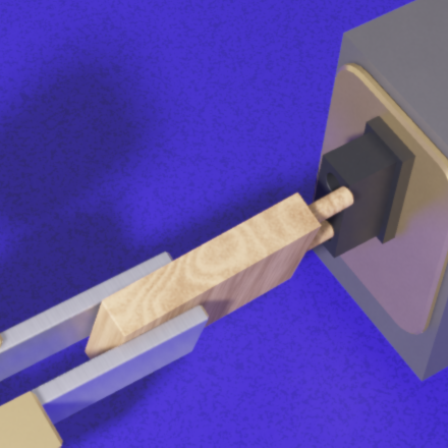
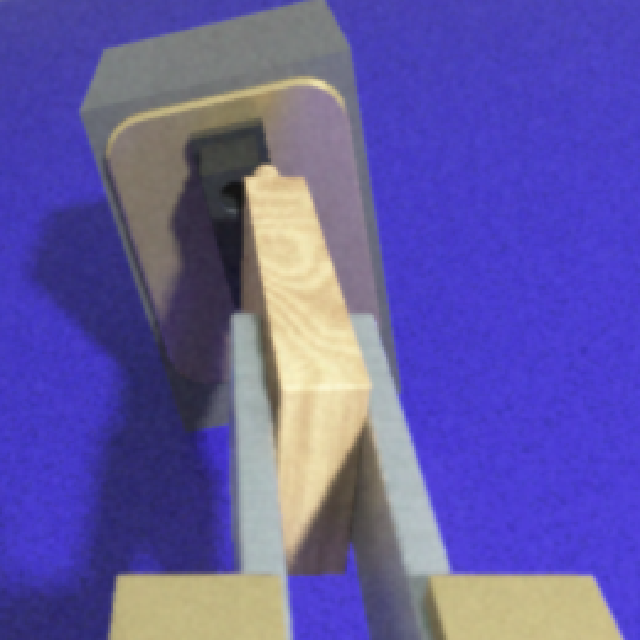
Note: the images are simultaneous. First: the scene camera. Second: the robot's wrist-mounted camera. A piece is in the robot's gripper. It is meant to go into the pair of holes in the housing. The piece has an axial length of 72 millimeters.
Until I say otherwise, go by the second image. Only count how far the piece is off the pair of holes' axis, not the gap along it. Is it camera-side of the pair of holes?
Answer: Yes.
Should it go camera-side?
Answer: No.
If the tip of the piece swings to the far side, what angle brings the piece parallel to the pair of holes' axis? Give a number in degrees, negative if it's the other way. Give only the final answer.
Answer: 0.6
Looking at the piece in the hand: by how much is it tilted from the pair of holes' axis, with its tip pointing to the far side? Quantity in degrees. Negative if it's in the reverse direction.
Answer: -0.6
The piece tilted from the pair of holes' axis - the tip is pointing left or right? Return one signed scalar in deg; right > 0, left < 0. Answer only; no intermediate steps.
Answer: -2.1
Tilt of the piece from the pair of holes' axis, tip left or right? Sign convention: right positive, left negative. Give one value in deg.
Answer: -2.1
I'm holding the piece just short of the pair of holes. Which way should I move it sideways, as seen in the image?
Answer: Left.
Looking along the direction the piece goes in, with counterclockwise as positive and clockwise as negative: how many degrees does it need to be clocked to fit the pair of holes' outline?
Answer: 13.2°
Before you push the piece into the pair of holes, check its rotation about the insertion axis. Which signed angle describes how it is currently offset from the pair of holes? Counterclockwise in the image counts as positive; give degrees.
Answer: -13.2°
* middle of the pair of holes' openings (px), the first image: (328, 207)
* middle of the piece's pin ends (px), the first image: (338, 211)
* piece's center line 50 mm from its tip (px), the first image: (180, 300)
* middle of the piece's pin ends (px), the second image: (263, 222)
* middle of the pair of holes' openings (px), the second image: (246, 240)
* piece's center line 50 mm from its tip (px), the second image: (294, 377)
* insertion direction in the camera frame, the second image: [0.00, -0.52, 0.86]
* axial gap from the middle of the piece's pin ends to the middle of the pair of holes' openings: 0 mm
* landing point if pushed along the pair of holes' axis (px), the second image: (263, 221)
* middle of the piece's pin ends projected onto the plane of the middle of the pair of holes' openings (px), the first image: (339, 210)
